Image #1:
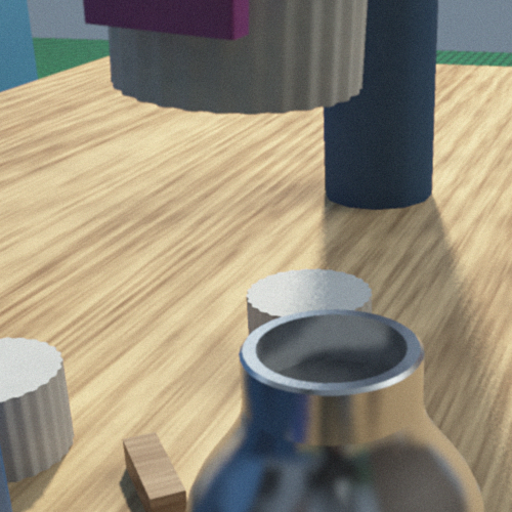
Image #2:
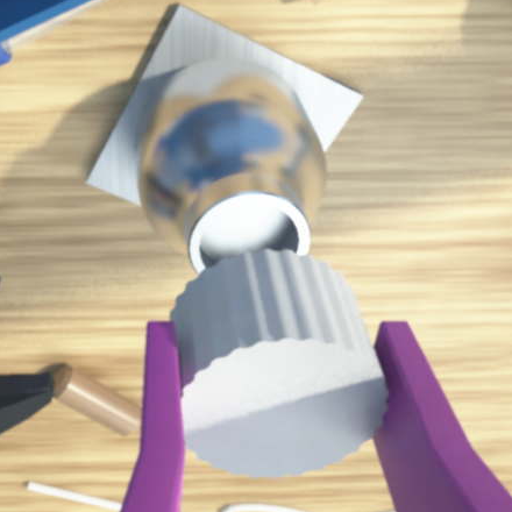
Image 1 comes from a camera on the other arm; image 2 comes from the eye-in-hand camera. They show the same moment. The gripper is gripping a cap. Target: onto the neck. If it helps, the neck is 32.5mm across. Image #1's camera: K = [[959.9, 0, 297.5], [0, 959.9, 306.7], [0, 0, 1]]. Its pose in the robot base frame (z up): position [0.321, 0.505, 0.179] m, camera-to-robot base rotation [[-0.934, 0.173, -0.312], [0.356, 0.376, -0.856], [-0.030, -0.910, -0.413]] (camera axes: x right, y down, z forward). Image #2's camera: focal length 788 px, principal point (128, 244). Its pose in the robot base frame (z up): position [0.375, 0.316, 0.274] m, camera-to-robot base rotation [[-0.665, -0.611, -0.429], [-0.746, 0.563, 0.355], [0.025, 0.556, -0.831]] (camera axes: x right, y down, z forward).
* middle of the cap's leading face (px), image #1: (237, 81)
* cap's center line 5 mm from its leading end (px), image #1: (237, 48)
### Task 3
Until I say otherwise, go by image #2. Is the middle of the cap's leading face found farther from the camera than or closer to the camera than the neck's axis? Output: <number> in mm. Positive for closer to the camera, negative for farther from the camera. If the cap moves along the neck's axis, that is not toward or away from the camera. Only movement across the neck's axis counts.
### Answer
+13.7
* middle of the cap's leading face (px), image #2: (261, 322)
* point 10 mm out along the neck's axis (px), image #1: (330, 294)
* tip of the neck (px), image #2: (249, 245)
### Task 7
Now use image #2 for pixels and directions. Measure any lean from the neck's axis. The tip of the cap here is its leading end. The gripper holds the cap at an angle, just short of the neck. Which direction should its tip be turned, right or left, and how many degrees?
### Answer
Left, 2 degrees
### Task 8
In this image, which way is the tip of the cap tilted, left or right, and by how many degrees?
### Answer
Right, 2 degrees
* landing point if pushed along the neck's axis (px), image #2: (231, 205)
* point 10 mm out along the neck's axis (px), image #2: (255, 267)
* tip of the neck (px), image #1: (331, 346)
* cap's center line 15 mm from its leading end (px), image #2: (273, 377)
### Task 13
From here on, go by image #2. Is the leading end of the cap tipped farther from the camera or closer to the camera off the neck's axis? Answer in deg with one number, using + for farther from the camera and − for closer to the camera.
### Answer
-4
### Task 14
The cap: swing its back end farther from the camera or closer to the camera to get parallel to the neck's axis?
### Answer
closer
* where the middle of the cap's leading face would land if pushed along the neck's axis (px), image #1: (252, 350)
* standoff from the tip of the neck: 46.7 mm
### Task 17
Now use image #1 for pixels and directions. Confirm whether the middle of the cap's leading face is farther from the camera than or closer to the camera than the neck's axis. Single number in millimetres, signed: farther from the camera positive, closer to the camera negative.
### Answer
-0.6
